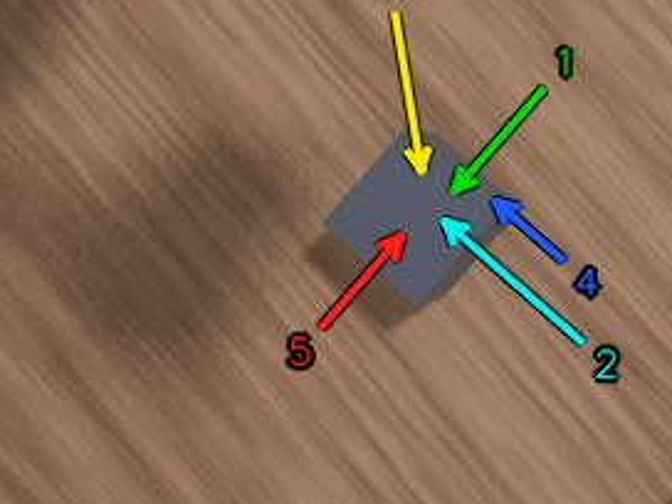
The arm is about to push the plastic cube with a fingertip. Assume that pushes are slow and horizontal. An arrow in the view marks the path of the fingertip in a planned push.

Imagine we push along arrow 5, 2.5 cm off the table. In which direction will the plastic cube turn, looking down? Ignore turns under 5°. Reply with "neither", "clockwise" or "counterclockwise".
neither
